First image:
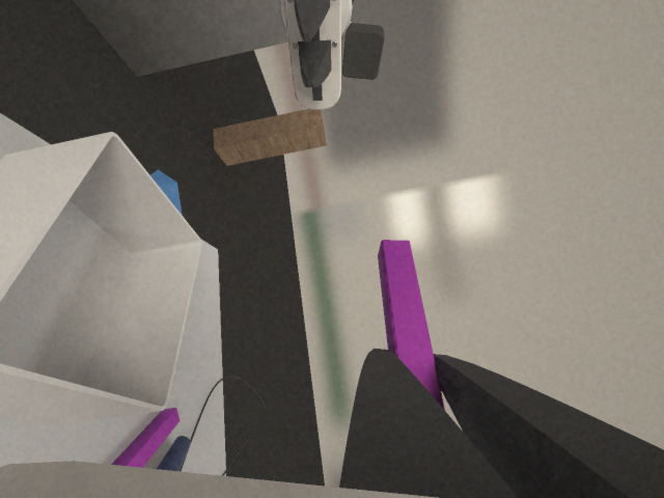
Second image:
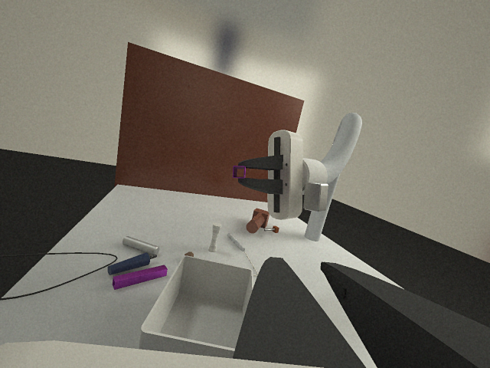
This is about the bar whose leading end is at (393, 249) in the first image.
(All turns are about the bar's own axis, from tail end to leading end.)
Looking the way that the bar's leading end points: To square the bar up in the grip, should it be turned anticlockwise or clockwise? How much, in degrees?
Clockwise, 2.5 degrees
